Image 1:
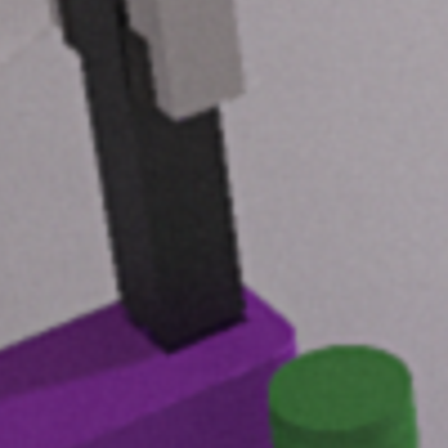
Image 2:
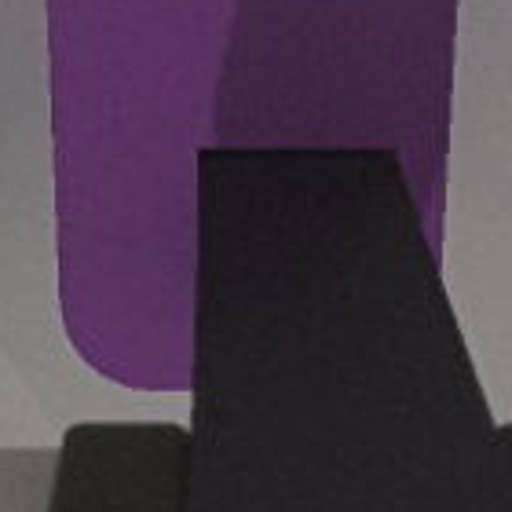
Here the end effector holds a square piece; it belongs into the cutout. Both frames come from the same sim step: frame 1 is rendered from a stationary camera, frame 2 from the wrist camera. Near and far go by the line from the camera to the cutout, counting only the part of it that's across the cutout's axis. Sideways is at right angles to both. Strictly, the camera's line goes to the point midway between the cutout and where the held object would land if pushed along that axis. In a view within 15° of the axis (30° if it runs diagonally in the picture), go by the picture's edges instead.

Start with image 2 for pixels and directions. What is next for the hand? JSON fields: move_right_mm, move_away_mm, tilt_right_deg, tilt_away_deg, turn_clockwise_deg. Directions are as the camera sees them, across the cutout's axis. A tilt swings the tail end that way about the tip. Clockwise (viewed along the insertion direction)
{"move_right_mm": -0.1, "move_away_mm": 0.0, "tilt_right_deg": 0, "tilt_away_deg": 0, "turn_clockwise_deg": 0}
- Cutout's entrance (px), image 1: (185, 317)
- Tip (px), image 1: (183, 307)
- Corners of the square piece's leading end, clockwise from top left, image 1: (119, 303), (199, 270), (246, 310), (166, 344)
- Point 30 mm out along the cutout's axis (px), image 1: (169, 211)
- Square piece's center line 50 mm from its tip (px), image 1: (156, 125)
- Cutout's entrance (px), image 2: (295, 244)
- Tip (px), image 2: (296, 252)
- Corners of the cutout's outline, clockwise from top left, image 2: (196, 148), (397, 148), (388, 336), (197, 336)
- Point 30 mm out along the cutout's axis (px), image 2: (307, 344)
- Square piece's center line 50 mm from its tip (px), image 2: (323, 448)
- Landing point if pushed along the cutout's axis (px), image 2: (295, 244)
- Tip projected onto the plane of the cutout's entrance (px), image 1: (184, 317)
